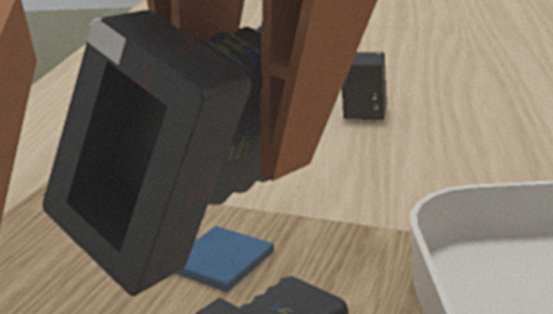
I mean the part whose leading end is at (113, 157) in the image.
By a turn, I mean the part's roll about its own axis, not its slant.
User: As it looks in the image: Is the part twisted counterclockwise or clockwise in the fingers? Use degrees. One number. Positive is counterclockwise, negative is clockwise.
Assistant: -15
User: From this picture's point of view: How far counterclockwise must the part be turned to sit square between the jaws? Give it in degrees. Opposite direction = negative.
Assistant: 15
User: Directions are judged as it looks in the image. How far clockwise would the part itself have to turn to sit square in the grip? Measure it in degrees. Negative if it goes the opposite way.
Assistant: -15
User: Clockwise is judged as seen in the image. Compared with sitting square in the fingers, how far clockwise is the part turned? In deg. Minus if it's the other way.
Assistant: 15
